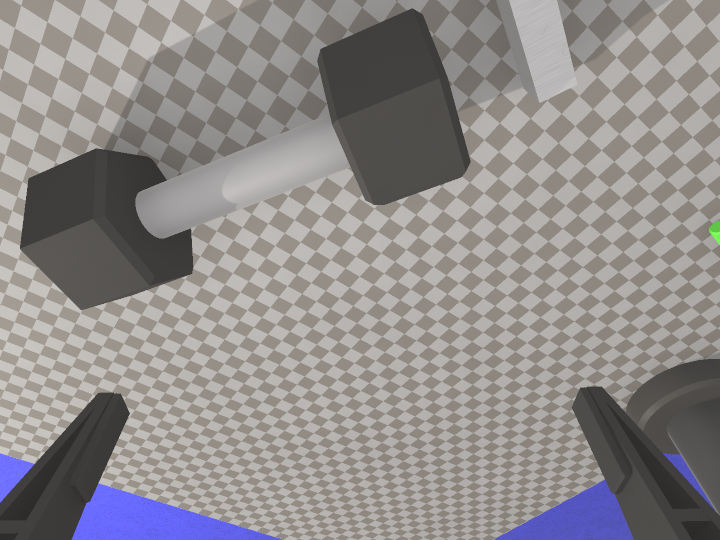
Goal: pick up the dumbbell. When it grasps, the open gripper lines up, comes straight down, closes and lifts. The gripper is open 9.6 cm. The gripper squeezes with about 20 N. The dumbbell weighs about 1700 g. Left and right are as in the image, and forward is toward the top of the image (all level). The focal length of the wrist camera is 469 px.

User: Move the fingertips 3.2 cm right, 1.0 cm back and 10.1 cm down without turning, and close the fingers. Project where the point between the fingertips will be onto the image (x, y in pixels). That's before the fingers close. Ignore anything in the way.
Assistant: (429, 209)

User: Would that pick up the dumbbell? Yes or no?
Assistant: No

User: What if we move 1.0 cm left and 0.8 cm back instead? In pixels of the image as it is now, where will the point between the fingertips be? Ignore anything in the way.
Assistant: (307, 423)

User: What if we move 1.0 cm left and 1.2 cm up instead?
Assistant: (302, 451)

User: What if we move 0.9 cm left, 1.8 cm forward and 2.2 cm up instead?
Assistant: (290, 438)

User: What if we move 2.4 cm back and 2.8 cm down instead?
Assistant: (352, 375)

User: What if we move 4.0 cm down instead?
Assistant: (351, 285)

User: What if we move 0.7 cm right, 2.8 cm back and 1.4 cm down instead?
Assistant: (379, 424)

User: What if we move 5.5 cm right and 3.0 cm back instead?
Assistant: (569, 472)
